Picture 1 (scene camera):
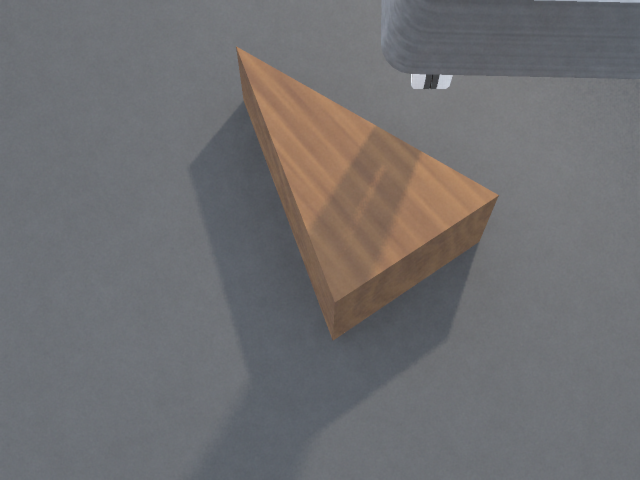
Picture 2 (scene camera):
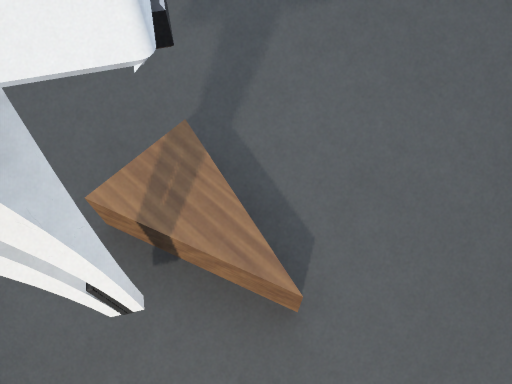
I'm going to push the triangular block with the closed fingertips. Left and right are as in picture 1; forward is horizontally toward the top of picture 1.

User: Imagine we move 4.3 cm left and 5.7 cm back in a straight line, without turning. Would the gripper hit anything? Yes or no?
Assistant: Yes
